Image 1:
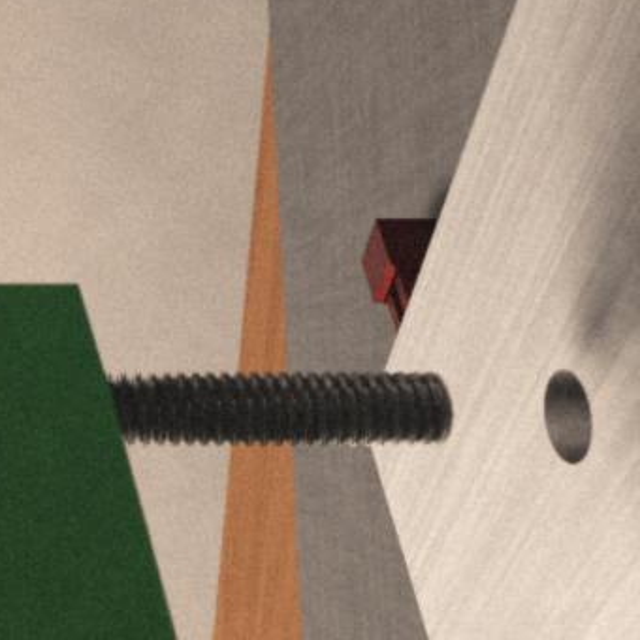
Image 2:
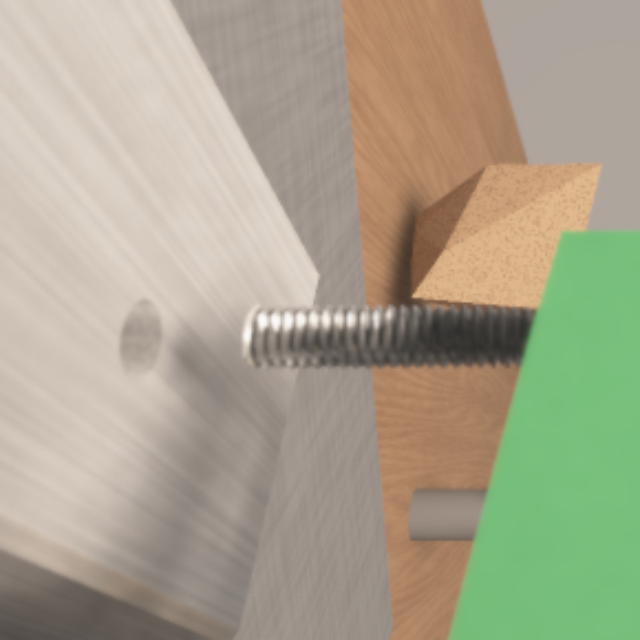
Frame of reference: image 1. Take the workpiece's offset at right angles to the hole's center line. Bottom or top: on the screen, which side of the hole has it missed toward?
top
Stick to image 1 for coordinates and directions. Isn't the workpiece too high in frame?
Yes
